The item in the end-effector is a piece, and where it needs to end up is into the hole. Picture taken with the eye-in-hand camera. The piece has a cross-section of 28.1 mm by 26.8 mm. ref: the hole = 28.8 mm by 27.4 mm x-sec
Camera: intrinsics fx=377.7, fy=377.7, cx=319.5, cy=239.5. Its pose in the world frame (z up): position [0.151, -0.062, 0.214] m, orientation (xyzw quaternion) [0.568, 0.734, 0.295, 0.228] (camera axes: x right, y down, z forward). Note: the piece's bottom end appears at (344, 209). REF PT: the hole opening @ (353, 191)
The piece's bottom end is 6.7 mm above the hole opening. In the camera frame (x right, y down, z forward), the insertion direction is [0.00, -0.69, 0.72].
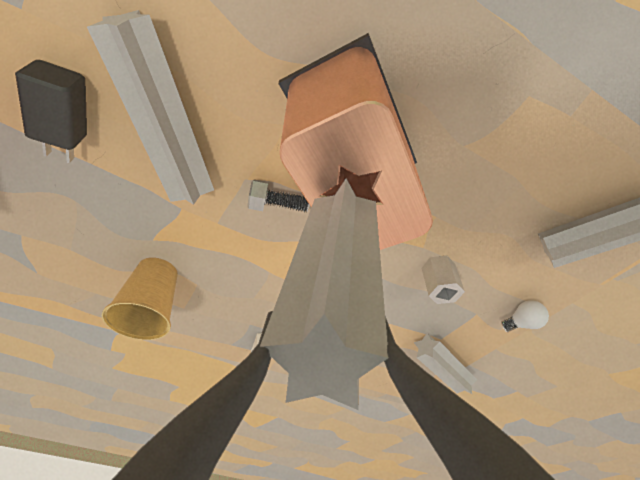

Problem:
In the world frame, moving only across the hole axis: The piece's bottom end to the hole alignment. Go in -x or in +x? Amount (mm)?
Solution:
6.0 mm -x
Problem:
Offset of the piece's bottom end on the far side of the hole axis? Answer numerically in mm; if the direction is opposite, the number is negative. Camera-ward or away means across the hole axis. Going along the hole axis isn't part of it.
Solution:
+4.5
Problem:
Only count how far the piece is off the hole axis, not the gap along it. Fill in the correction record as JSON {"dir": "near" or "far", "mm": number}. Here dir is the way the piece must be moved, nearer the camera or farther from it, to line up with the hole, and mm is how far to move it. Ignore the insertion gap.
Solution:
{"dir": "near", "mm": 4.5}
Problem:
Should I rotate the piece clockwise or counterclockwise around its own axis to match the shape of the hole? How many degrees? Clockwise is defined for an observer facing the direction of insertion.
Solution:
27° counterclockwise
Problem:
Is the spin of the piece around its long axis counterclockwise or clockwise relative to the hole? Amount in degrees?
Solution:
27° clockwise
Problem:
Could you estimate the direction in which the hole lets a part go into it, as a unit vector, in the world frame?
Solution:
[0.00, 0.00, -1.00]
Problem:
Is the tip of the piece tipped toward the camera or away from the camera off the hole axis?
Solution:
Away
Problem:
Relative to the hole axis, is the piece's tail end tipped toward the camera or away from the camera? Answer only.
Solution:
Toward
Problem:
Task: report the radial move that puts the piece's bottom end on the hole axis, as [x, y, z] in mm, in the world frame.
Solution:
[-6.0, 3.0, 0.0]
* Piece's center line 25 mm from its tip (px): (341, 231)
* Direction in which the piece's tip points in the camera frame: [0.11, -0.42, 0.90]
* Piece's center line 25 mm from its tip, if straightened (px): (347, 247)
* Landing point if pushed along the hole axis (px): (344, 200)
